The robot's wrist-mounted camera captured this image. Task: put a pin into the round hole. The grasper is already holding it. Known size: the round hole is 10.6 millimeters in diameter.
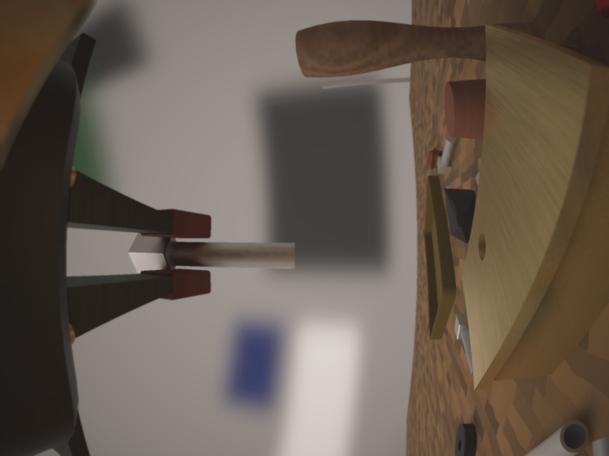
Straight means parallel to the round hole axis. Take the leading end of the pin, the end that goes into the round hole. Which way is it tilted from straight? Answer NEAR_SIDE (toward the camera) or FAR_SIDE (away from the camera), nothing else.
FAR_SIDE

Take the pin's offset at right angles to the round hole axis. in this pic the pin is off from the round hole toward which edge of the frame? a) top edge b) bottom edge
b

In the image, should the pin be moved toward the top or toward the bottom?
Top
